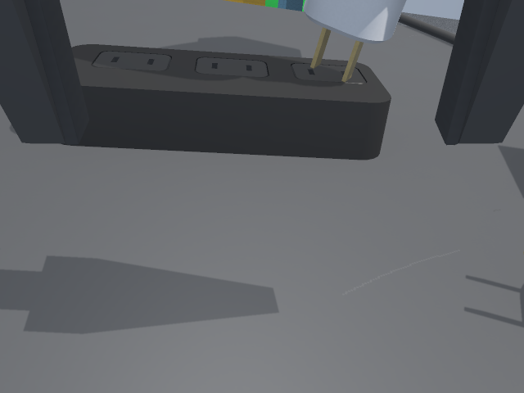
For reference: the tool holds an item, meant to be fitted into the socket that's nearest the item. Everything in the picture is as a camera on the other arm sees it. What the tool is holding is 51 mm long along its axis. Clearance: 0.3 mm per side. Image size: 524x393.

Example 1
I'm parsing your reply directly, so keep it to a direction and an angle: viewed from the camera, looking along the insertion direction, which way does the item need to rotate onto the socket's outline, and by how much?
counterclockwise 30°
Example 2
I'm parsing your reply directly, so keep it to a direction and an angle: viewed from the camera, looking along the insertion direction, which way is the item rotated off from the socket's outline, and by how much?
clockwise 30°
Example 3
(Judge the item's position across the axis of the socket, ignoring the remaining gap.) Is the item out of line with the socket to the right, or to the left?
right
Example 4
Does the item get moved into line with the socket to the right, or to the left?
left
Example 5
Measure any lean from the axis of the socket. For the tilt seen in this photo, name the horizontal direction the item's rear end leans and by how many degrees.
Right, 10°
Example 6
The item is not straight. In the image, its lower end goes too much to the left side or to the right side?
left
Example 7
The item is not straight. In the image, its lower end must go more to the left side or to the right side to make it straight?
right
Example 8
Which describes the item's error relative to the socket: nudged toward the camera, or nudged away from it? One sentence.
It's nudged toward the camera.
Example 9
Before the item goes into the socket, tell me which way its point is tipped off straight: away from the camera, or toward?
Away
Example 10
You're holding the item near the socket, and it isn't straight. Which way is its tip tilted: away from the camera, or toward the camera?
away
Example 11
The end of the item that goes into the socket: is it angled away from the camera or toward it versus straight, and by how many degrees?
Away from the camera, 5°
